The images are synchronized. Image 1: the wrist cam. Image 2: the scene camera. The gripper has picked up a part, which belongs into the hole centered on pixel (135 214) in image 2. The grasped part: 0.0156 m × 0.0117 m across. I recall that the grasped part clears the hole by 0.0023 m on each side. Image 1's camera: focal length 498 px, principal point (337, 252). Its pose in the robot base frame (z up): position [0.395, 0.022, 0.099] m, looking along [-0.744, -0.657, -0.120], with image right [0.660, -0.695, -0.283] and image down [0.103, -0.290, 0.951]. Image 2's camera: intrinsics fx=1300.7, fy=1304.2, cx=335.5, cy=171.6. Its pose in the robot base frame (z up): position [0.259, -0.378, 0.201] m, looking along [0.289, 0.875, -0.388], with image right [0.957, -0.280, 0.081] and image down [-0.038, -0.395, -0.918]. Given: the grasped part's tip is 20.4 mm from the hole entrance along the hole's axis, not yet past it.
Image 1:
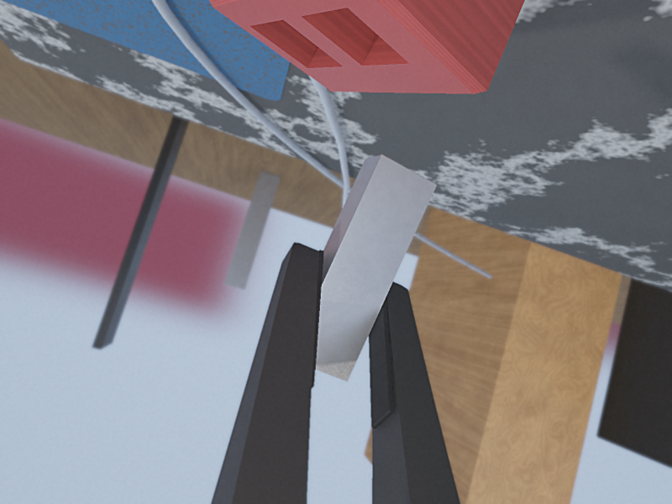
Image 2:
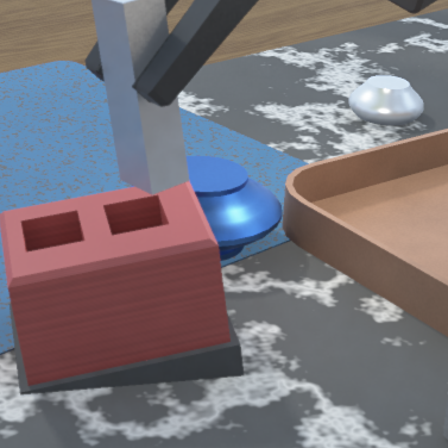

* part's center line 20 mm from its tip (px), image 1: (366, 245)
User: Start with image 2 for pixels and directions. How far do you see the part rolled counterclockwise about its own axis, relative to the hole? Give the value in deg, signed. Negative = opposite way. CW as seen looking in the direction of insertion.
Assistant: 25
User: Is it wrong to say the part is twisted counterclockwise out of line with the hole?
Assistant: No
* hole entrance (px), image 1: (355, 40)
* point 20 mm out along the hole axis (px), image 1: (320, 123)
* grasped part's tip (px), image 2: (154, 180)
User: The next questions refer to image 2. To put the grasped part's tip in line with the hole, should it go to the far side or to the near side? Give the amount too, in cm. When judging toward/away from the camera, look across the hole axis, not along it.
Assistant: 2.32 cm to the far side
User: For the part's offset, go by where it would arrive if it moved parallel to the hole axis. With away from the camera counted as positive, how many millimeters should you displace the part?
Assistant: 23.2 mm
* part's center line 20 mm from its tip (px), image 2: (144, 110)
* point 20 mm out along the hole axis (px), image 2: (125, 151)
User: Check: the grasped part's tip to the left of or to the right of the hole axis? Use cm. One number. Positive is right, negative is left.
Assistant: 0.66
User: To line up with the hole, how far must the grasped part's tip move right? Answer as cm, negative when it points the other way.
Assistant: -0.66
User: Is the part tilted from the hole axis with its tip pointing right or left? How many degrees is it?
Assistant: 0°
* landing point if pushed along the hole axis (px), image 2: (164, 248)
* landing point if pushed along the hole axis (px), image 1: (432, 94)
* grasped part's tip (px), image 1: (400, 171)
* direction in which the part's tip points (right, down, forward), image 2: [0.08, 0.92, 0.39]
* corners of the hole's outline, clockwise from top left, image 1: (300, 16), (347, 7), (409, 63), (361, 65)
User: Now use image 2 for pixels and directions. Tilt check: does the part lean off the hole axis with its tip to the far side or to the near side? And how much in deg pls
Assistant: 3° to the near side
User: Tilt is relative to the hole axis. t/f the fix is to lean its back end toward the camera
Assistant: true
